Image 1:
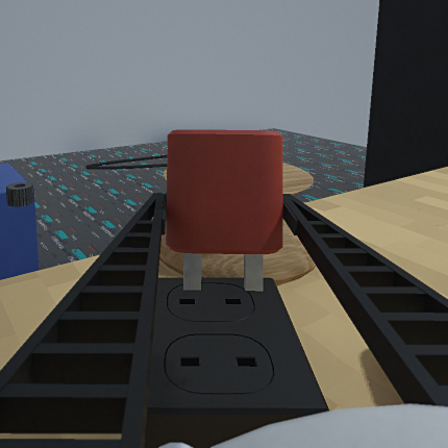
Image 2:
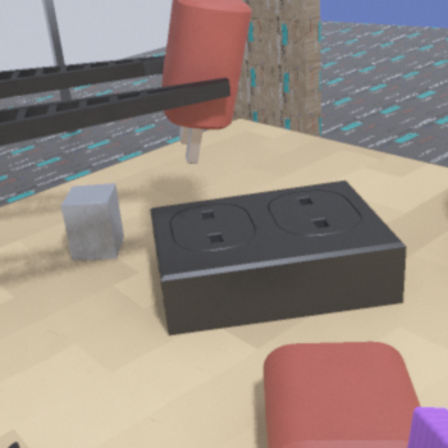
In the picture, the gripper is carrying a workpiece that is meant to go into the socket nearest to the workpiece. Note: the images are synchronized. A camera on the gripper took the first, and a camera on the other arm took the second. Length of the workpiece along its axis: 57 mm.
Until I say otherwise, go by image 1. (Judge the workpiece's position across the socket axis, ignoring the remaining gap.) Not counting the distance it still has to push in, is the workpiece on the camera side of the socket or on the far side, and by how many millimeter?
On the camera side, 6.4 mm.

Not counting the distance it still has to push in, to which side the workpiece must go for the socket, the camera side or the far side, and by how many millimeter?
To the far side, 6.4 mm.

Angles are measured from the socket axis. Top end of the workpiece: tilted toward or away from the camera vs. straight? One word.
away

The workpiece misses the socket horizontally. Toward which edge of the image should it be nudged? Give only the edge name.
left
